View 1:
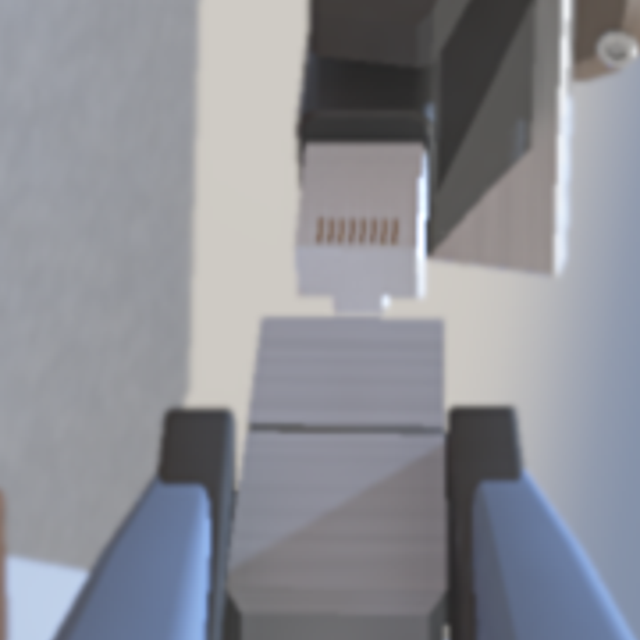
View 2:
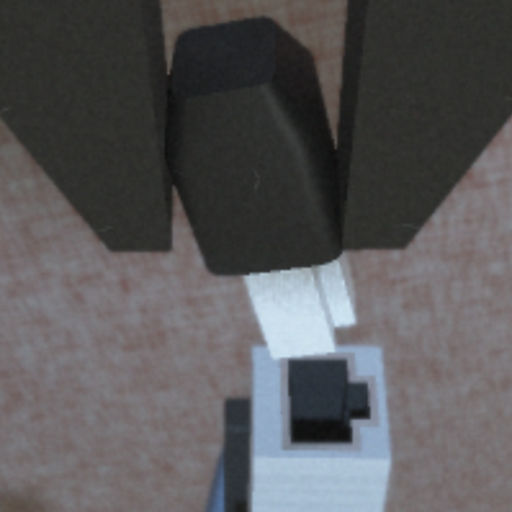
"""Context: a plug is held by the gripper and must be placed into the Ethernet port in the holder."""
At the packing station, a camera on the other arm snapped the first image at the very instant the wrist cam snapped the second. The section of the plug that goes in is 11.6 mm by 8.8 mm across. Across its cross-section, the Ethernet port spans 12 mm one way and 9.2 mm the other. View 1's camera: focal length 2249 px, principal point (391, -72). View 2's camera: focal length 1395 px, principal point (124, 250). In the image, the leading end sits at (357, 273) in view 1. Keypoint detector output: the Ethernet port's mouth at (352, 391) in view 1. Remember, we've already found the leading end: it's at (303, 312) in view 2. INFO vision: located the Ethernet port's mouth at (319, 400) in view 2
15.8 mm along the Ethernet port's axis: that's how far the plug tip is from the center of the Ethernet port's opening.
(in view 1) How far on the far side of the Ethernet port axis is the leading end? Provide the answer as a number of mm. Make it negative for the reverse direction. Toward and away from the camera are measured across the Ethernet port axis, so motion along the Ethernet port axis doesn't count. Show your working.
View 1: leading end at (357, 273), Ethernet port at (352, 391)
View 2: leading end at (303, 312), Ethernet port at (319, 400)
Let g be the gap along the axis, d the offset away from view 1's camera, and s the offset to the right in view 1
s ≈ -0.2 mm
In view 1 it looks 10.8 mm out along the axis: 0.56 g - 0.83 d = 10.8
In view 2 it looks 9.1 mm out along the axis: 0.59 g + 0.13 d - 0.8 s = 9.1
Solving: g = 15.7 mm, d = -2.4 mm
=> -2.4
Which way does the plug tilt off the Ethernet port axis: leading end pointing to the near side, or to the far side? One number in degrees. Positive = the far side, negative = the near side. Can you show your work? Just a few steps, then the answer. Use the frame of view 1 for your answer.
Leading end at (357, 273)
30 mm back along its center line: (373, 71)
If it were straight, that would be at (366, 127)
The difference has a component of 58.9 px to the near side
At about 8.54 px/mm, that's 58.9 / 8.54 = 6.9 mm
Its rear end leans asin(6.9 / 30) = 13° that way, so its leading end points to the far side
=> 13
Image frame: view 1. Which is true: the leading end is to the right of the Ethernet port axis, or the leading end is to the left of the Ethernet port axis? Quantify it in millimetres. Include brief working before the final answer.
Leading end at (357, 273), Ethernet port at (352, 391)
Gap along the axis ≈ 15.8 mm
Pushed straight in, it lands at (351, 367)
Its miss has a component of 2.3 px left
Scale that way ≈ 11.47 px/mm
Offset = 2.3 / 11.47 = 0.2 mm
=> Left, 0.2 mm
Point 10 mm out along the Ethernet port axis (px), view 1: (356, 329)
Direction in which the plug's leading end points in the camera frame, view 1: [-0.04, 0.58, -0.82]
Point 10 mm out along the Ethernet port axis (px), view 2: (324, 346)
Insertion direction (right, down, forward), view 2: [0.05, 0.67, 0.74]
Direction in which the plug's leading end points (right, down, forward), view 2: [0.28, 0.63, 0.72]
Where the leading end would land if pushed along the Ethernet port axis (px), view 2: (297, 399)
